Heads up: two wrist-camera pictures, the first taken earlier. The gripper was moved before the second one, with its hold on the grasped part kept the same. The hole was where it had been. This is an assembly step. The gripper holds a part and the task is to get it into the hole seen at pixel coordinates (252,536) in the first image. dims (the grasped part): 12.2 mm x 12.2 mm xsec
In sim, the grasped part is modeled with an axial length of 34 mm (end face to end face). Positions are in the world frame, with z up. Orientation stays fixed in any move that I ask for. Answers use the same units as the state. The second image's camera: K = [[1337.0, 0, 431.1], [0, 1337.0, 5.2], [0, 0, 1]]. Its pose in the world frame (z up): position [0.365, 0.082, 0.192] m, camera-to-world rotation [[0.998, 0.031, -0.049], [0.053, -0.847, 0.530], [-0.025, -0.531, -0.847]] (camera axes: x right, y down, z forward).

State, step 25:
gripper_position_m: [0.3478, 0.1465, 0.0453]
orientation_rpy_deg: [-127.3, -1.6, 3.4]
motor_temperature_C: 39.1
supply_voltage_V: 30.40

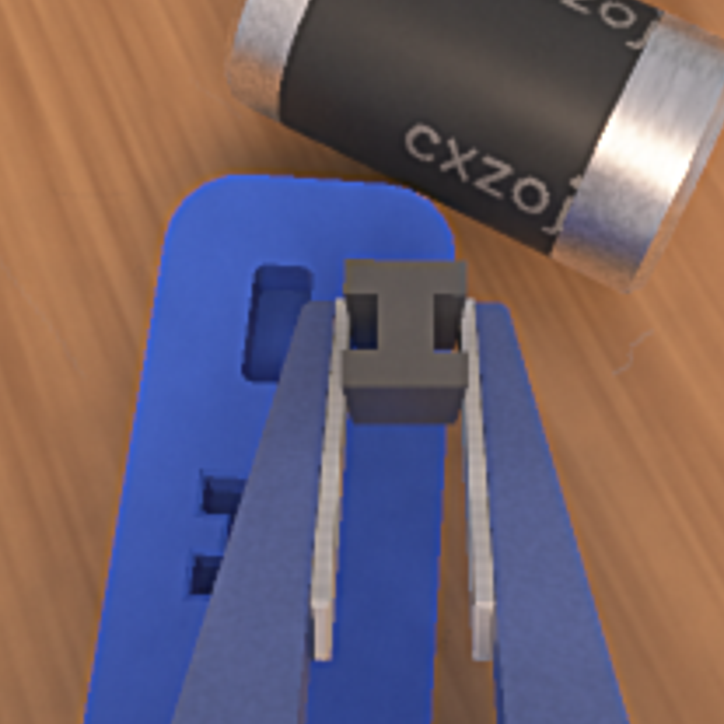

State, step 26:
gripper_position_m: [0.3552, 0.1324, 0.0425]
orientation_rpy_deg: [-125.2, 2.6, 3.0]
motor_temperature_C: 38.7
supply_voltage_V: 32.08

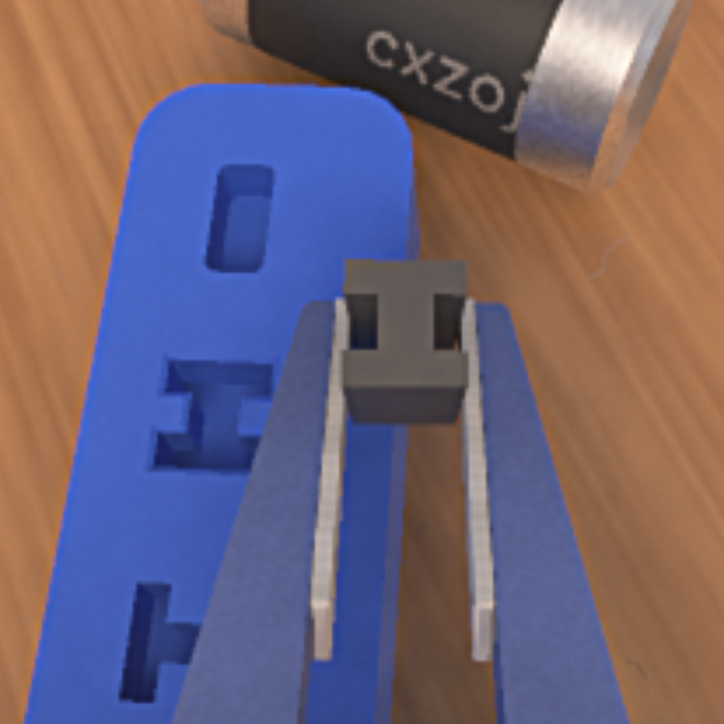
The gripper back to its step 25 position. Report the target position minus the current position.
[-0.0074, 0.0141, 0.0028]

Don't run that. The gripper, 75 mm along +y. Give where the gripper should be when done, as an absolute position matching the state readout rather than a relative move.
[0.3552, 0.2074, 0.0425]
